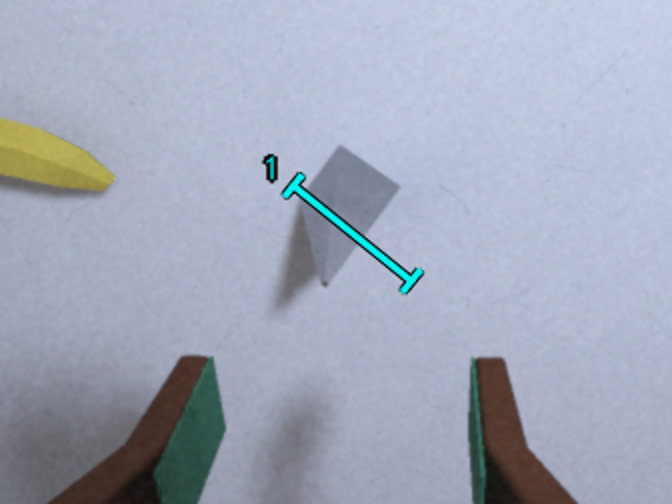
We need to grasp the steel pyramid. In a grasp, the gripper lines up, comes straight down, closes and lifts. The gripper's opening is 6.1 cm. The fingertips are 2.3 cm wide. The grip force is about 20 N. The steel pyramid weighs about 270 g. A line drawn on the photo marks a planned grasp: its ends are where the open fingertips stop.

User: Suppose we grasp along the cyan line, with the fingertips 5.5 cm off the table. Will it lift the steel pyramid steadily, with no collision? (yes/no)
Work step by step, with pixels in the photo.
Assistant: Open fingertips: (293, 185) and (411, 281)
Way in: clear.
The fingers overlap it by 2.5 cm from their tips.
Width at the pads: 1.2 cm
Once gripped, the pads press on it about 10° from head-on.
Weight: about 270 g
Center of mass: (344, 212), 0.3 cm horizontally from the middle of where it's gripped
The pads can hold that.
Answer: yes
